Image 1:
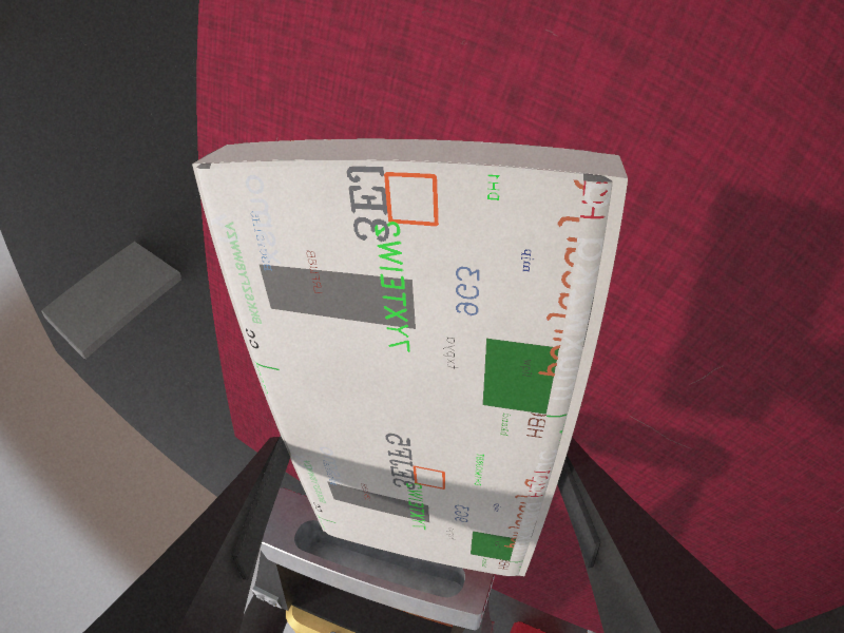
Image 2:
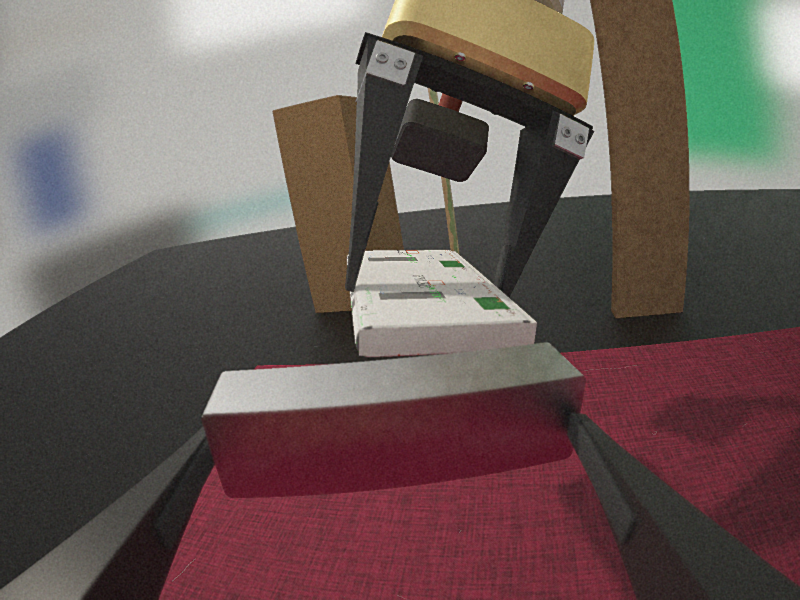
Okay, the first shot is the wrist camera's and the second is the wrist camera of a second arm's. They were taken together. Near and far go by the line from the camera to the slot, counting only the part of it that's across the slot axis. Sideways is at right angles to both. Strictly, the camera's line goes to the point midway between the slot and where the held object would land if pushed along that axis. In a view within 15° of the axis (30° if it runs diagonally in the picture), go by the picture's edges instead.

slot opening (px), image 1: [375, 558]
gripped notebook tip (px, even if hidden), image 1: [422, 542]
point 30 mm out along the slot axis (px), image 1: [363, 521]
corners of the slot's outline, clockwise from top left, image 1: [305, 516], [469, 566], [457, 601], [289, 545]
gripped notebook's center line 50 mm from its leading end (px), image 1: [412, 446]
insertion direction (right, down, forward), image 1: [0.05, 0.81, 0.59]
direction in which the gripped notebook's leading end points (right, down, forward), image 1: [0.05, 0.81, 0.59]
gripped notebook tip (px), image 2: [450, 339]
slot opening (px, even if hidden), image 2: [406, 391]
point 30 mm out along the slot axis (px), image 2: [392, 346]
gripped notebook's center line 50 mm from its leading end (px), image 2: [422, 293]
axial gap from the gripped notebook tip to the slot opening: 29 mm
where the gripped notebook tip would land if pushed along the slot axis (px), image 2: [475, 380]
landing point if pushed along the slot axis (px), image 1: [426, 576]

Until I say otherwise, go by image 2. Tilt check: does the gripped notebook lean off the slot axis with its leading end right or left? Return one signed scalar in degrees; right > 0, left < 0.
0

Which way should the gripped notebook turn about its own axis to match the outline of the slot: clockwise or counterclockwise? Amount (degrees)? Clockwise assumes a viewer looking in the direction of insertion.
clockwise, 3°

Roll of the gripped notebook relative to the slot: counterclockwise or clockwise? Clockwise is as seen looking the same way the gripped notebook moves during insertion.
counterclockwise

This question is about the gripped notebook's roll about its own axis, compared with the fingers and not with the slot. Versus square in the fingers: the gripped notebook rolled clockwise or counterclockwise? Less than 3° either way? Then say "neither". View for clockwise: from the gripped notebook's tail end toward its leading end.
clockwise
